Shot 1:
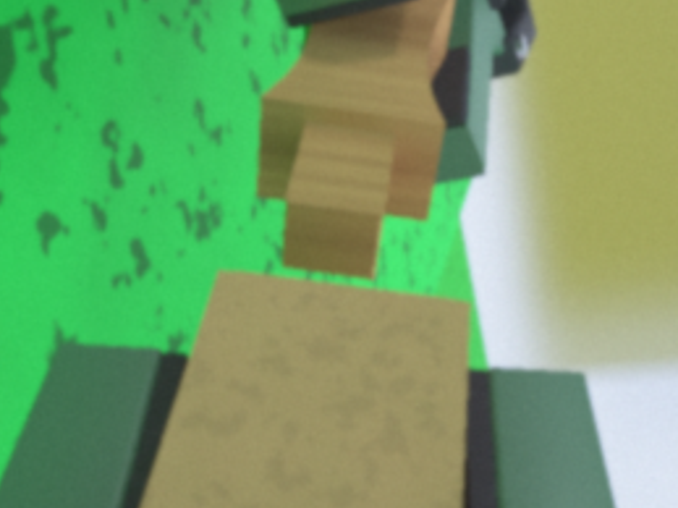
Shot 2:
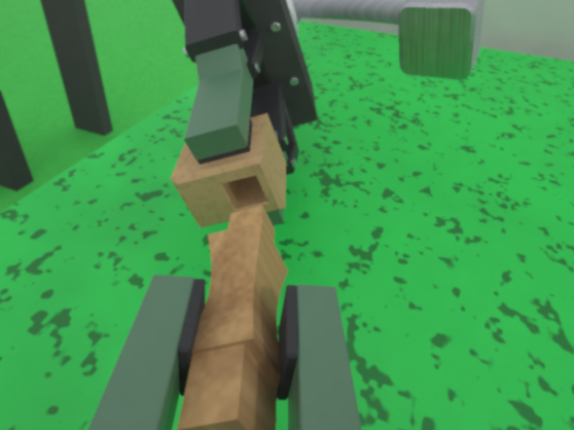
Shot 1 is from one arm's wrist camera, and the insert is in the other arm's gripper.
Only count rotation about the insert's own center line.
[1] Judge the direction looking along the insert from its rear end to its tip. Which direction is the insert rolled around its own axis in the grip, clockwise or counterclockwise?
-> counterclockwise
